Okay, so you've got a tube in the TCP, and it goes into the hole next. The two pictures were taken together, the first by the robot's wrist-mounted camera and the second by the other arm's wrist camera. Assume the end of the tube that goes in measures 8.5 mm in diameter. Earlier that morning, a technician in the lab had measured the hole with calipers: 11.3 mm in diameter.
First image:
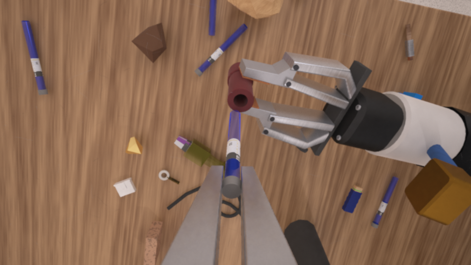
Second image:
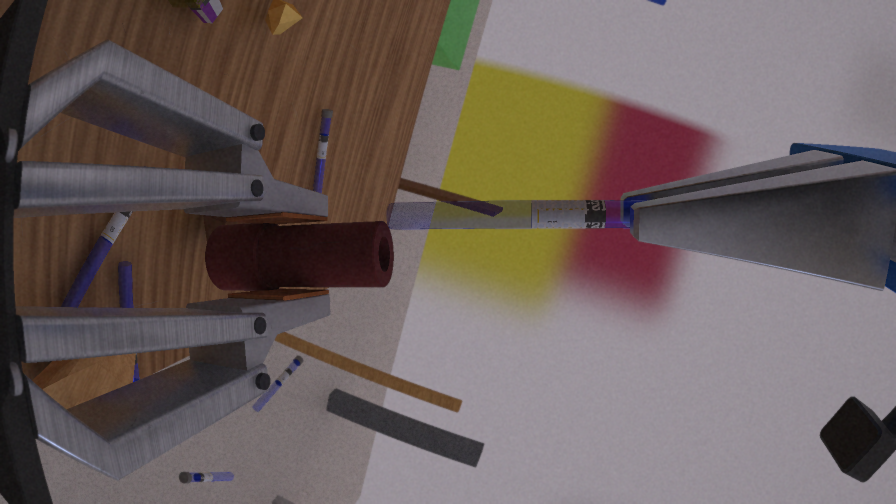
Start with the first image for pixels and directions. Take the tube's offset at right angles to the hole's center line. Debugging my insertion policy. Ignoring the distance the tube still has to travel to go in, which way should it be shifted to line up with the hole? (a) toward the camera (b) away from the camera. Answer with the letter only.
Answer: a
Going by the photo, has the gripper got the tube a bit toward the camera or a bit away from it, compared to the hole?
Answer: A bit away from the camera, 11.1 mm.
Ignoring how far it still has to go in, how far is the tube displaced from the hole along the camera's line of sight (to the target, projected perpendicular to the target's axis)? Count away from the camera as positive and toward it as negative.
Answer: +11.1 mm
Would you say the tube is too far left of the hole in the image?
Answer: Yes
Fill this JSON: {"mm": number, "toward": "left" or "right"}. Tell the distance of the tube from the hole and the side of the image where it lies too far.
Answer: {"mm": 4.2, "toward": "left"}
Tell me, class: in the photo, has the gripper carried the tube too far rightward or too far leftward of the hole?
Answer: It has carried it too far leftward.
